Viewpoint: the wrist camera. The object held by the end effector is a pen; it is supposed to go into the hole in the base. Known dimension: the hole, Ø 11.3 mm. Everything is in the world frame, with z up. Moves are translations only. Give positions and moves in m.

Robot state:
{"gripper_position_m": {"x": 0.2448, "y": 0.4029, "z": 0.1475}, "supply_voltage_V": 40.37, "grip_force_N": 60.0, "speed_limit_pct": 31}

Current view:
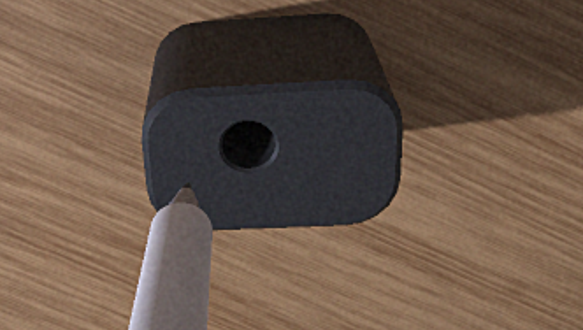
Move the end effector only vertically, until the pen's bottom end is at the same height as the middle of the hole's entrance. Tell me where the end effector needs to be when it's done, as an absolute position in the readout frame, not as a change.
{"x": 0.2448, "y": 0.4029, "z": 0.1164}
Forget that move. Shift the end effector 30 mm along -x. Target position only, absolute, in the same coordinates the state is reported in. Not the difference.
{"x": 0.2148, "y": 0.4029, "z": 0.1475}
